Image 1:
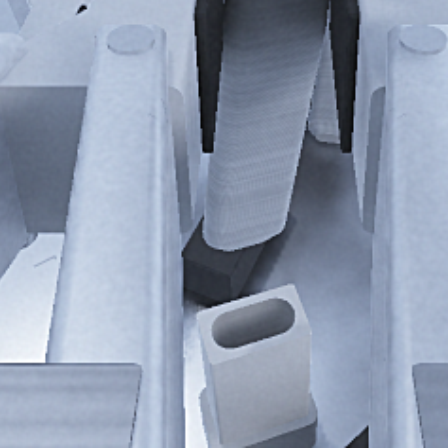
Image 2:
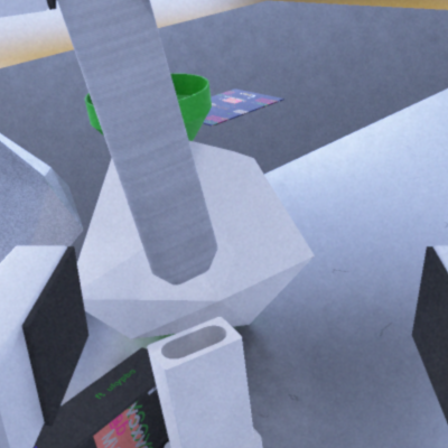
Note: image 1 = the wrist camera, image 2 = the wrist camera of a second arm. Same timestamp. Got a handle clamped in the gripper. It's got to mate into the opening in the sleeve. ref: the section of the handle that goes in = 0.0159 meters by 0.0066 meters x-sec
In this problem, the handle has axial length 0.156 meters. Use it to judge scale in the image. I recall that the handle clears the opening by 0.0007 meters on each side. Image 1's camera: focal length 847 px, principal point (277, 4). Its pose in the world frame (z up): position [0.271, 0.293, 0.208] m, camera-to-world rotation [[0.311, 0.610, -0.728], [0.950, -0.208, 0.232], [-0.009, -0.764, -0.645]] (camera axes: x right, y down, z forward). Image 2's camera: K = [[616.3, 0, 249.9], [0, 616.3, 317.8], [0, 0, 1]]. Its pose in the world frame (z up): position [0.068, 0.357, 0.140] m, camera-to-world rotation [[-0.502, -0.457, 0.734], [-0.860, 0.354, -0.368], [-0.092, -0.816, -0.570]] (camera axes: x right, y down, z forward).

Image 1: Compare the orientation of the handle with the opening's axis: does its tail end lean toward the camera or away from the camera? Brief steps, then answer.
Bottom at (242, 237)
50 mm back along its center line: (268, 61)
If it were straight, that would be at (231, 43)
The difference has a component of 17.8 px toward the camera
At about 4.58 px/mm, that's 17.8 / 4.58 = 3.9 mm
Its tail end leans asin(3.9 / 50) = 4° that way, so its bottom points away from the camera
Answer: Toward
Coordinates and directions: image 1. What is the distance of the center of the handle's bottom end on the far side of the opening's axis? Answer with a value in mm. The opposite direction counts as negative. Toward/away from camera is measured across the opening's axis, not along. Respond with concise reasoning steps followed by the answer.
Image 1: bottom at (242, 237), opening at (253, 322)
Image 2: bottom at (190, 275), opening at (194, 341)
Let g be the gap along the axis, d the offset away from image 1's camera, and s the offset to the right in image 1
s ≈ -1.1 mm
In image 1 it looks 15.2 mm out along the axis: 0.49 g + 0.87 d + 0.01 s = 15.2
In image 2 it looks 14.7 mm out along the axis: 0.81 g - 0.59 d - 0.06 s = 14.7
Solving: g = 21.8 mm, d = 5.2 mm
Answer: 5.2
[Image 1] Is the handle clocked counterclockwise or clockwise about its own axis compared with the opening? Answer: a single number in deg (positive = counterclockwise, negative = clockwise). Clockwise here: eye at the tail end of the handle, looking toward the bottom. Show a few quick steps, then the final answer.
Across its bottom, its midline runs from (219, 244) to (266, 231)
Matched to the opening, that would run from (218, 243) to (266, 232)
So it's rolled about 2° counterclockwise
Answer: 2
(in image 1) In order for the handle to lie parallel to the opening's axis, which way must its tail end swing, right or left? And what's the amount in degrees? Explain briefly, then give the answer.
Bottom at (242, 237)
50 mm back along its center line: (268, 61)
If it were straight, that would be at (231, 43)
The difference has a component of 36.3 px right
At about 6.67 px/mm, that's 36.3 / 6.67 = 5.4 mm
Its tail end leans asin(5.4 / 50) = 6° that way, so its bottom points left
Answer: Left, 6°
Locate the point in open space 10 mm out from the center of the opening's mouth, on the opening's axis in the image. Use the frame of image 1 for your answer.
(252, 295)
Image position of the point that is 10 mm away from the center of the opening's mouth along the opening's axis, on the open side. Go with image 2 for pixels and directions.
(188, 308)
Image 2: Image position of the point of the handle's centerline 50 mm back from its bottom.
(115, 34)
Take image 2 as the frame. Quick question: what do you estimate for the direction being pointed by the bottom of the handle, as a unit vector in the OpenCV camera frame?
[0.22, 0.82, 0.52]
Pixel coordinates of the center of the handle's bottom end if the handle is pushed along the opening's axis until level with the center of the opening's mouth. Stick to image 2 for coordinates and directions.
(203, 352)
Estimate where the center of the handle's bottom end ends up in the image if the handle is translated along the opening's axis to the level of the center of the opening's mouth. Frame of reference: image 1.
(246, 300)
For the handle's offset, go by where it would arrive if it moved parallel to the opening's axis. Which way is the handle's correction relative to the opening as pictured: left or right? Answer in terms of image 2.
Left
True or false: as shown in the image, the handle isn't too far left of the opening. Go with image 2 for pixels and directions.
True
